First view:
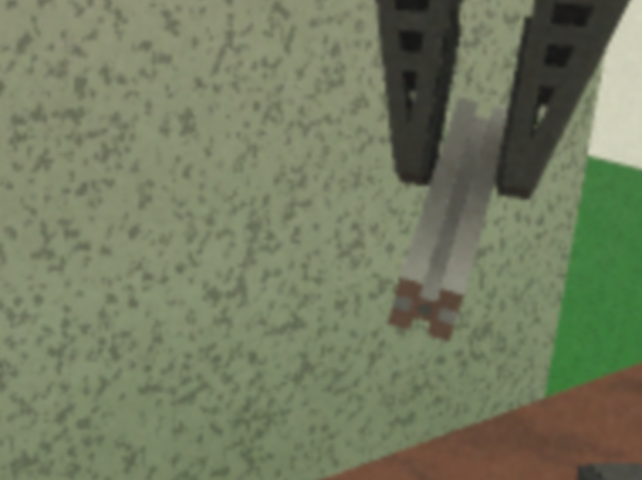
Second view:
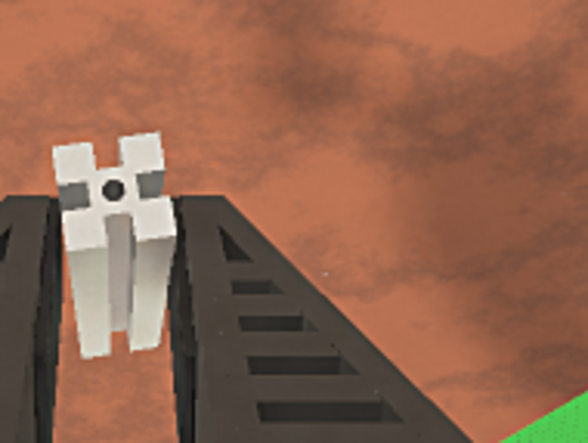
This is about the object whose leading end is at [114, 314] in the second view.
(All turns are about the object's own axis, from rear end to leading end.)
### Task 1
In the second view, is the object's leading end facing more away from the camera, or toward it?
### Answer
away
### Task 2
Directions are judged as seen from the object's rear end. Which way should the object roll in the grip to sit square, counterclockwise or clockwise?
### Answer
clockwise
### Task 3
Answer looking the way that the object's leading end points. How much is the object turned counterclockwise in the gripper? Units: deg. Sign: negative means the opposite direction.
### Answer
9
